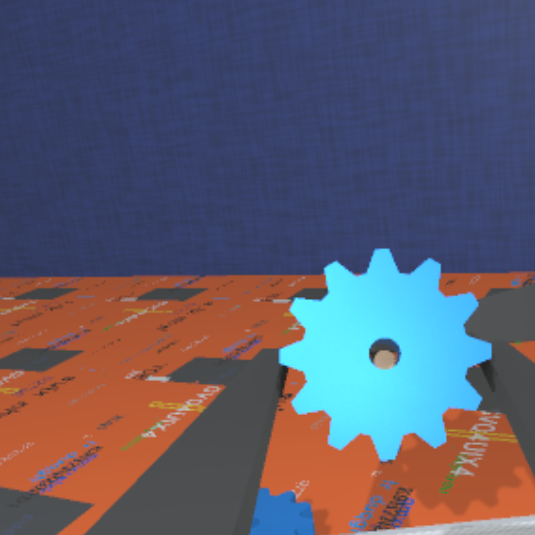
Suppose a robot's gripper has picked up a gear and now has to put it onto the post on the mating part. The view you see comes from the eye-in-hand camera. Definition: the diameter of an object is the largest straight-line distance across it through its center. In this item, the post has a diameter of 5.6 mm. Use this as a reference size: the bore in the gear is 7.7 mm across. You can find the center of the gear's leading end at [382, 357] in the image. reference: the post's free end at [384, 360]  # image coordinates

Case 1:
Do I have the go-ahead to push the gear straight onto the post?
Yes. It's lined up and straight, so slide it straight on.
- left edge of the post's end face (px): [374, 360]
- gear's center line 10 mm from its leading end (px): [383, 355]
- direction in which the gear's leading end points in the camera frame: [0.05, 0.05, 1.00]
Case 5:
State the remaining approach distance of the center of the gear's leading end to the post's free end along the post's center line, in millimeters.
Hard to tell from nearly end-on: roughly 0 to 13 mm. A side view would help.
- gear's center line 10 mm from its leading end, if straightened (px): [383, 355]
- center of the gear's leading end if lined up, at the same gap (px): [384, 360]
